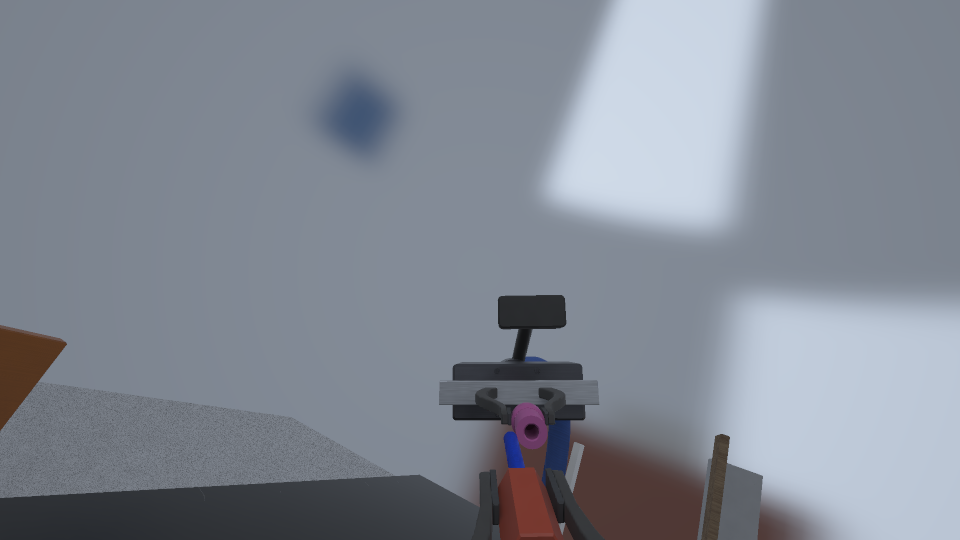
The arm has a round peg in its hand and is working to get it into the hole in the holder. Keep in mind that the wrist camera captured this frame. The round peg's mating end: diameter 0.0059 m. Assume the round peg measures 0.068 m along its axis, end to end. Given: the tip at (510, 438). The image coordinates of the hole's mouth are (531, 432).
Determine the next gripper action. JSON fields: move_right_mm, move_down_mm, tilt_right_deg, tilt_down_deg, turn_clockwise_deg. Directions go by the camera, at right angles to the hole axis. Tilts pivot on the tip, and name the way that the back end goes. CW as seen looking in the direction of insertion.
{"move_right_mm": 9.9, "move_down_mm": -0.4, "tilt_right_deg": -4, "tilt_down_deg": -11, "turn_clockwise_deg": 0}
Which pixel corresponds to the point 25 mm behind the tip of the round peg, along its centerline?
(517, 469)
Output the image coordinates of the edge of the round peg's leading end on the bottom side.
(510, 445)
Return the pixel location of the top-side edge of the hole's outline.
(531, 424)
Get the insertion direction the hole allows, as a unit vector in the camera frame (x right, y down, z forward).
[0.06, 0.21, 0.98]
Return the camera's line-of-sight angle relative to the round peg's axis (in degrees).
24
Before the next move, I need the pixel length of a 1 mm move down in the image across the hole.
2.4
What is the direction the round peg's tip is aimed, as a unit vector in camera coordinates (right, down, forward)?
[-0.01, 0.02, 1.00]
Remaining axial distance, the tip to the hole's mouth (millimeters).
Hard to tell when looking along the axis: probably 0 to 16 mm. A look from the side would settle it.
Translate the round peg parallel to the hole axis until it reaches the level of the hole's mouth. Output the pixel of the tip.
(509, 432)
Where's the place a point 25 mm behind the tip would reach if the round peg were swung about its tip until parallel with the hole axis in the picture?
(512, 455)
